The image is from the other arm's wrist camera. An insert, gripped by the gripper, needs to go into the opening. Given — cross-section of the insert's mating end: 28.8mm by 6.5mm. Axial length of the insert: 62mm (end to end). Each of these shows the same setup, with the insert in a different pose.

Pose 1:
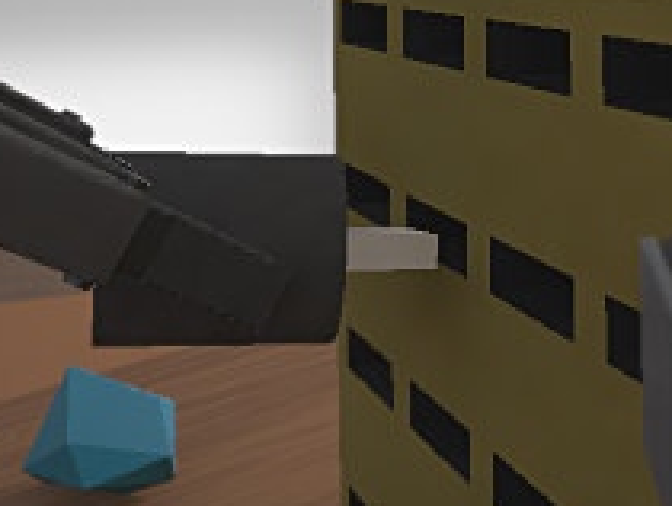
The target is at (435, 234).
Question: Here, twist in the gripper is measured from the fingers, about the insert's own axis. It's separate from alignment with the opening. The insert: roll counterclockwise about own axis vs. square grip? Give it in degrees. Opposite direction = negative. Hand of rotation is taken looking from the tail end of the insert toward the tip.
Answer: 9
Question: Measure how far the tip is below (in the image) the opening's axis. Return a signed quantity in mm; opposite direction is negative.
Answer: 2.3
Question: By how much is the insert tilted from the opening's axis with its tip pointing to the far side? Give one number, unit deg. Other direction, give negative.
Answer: -8
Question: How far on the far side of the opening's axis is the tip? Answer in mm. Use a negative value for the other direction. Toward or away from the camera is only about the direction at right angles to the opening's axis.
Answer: 0.7
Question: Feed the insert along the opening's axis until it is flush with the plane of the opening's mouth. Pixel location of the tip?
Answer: (435, 246)

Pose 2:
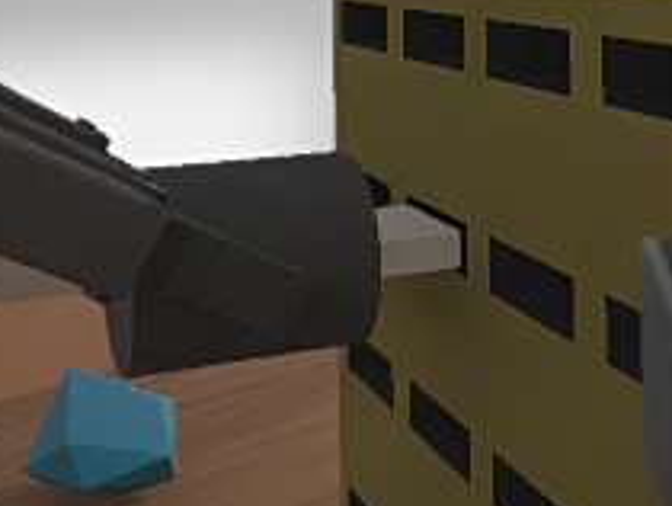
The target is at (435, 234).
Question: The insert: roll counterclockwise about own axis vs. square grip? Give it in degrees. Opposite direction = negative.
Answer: 0
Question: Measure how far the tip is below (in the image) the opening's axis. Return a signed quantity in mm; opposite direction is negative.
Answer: 0.0
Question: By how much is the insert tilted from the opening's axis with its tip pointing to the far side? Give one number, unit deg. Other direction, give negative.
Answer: 0
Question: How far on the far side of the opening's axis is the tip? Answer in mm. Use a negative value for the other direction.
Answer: 0.0
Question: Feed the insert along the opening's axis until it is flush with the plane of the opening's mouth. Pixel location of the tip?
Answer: (435, 234)

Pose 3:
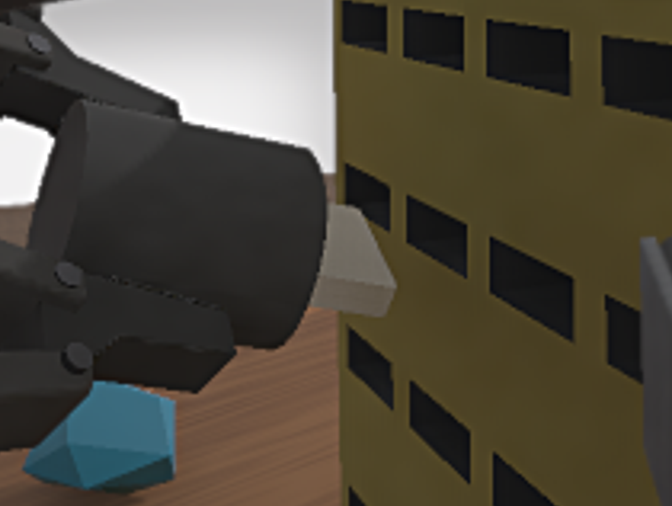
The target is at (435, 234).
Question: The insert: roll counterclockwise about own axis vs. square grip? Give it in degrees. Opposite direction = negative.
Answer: 16
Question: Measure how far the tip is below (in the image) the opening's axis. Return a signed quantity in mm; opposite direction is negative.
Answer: 3.7
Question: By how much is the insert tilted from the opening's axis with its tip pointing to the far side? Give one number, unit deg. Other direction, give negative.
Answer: 6
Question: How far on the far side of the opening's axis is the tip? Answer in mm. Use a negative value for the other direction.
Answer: 1.0
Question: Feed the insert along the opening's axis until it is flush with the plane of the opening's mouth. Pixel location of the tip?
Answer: (435, 253)

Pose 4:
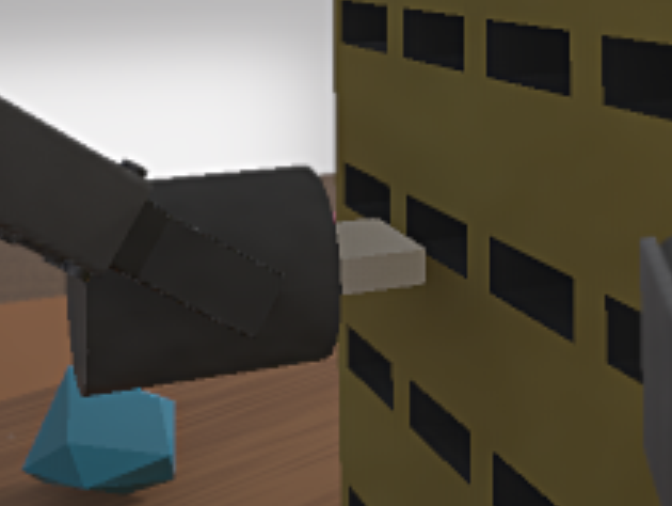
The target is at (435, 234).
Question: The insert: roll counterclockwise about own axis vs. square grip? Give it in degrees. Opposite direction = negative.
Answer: -7
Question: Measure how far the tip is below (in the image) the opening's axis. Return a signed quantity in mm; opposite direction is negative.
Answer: 2.1
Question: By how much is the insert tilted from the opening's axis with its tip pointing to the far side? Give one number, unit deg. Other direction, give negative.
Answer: -1
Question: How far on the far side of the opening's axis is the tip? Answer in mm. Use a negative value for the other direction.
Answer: 0.9
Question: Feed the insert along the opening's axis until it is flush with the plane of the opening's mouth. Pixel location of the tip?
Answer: (434, 245)

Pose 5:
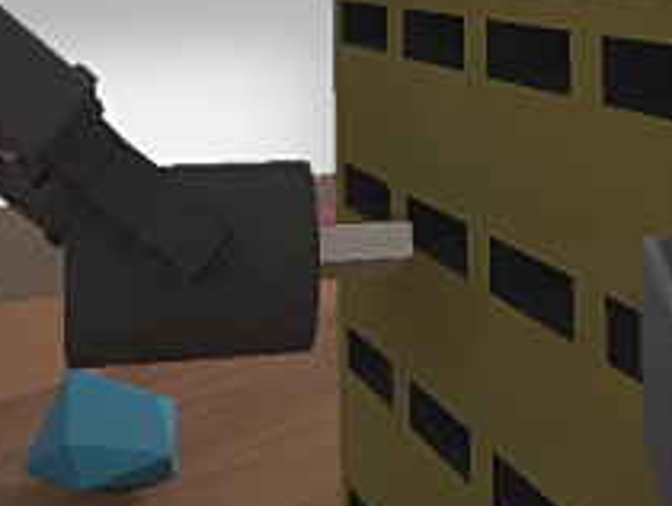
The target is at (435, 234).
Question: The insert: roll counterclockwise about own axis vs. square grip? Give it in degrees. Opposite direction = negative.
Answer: -1
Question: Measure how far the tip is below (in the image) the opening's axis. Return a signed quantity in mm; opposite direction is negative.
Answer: 2.3
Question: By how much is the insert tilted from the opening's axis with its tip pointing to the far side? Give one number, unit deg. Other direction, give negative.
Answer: -8
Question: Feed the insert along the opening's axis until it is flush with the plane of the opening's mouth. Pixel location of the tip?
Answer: (435, 245)

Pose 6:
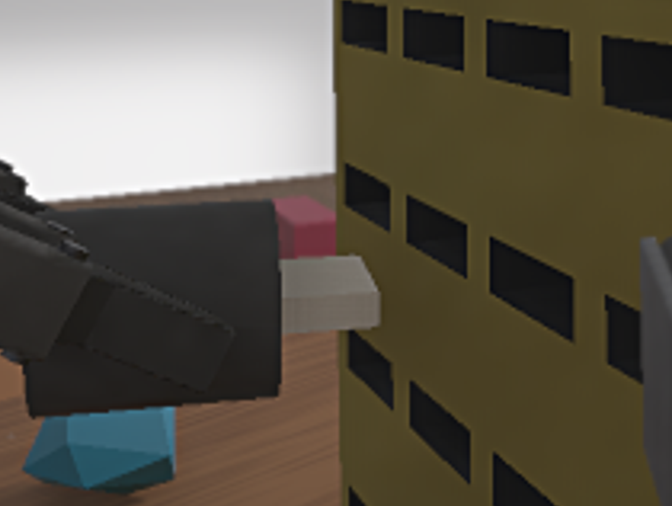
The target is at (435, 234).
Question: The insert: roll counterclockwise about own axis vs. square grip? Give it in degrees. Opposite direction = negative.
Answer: 0
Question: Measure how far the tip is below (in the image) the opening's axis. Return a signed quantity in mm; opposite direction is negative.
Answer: 8.9
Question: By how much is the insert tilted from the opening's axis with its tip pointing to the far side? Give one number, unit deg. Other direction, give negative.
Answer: -11
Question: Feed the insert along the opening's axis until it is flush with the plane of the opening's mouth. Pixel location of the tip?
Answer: (436, 279)

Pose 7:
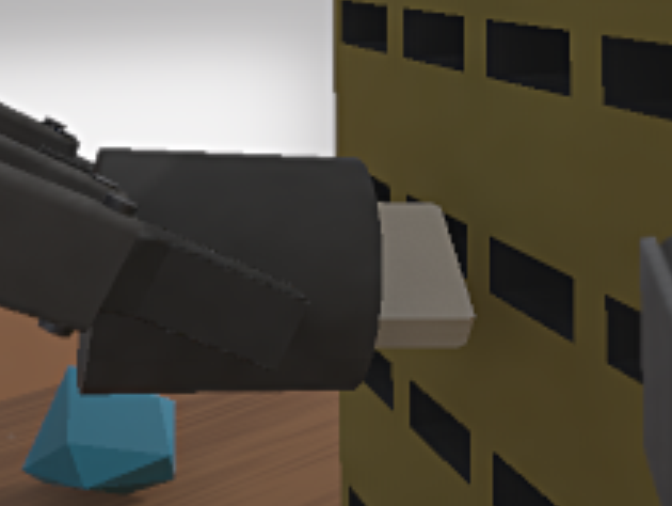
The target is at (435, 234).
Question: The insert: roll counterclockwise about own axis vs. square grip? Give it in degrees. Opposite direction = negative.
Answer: -30
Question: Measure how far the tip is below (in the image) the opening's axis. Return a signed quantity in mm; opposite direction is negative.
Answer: 7.4
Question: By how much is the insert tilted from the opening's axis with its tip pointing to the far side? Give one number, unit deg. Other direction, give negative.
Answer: -3
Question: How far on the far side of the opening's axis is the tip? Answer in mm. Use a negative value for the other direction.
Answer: -28.4
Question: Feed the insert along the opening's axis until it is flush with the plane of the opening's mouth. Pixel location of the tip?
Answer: (495, 266)

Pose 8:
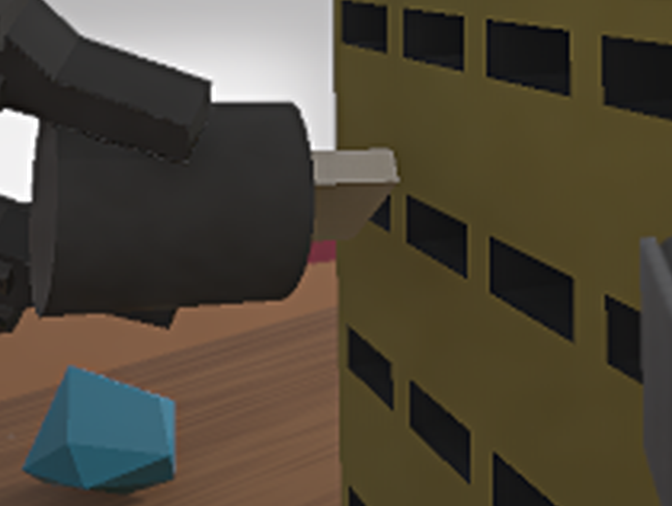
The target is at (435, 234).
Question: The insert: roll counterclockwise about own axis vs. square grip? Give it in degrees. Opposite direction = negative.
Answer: -14
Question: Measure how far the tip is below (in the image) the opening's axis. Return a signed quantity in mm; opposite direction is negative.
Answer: -8.7
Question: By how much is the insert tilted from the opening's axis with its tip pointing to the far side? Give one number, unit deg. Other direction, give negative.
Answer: 2
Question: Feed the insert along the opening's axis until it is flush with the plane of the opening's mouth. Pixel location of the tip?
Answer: (433, 189)
